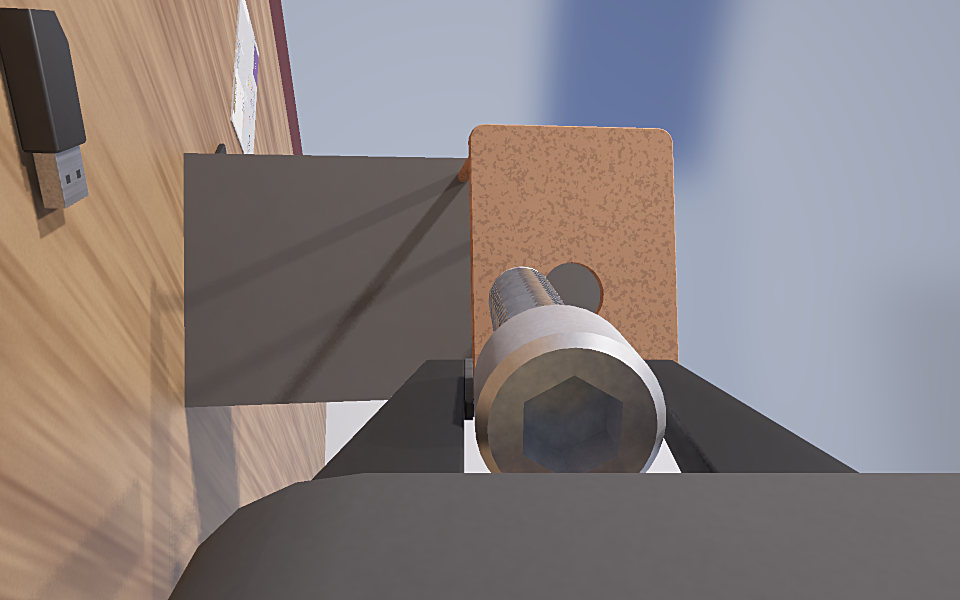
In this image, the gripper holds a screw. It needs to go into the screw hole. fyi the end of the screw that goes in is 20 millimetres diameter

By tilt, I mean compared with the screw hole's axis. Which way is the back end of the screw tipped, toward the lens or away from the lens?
Toward the lens

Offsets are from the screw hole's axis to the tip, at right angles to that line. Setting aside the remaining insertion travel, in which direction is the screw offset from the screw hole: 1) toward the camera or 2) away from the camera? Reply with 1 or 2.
1

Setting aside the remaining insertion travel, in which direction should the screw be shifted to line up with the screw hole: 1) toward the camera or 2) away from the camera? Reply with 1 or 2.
2

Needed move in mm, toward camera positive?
-20 mm

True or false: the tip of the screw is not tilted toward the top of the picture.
False
